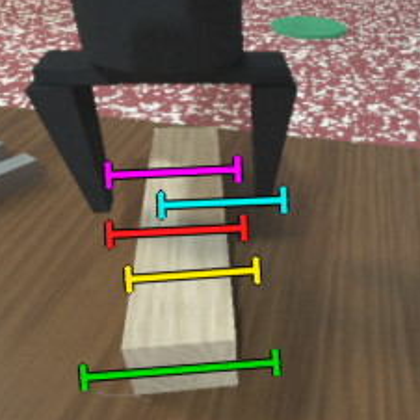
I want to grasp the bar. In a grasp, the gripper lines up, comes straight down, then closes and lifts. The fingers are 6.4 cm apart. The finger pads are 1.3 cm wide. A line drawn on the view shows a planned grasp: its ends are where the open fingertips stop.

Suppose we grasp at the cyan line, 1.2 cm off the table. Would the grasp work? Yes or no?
No
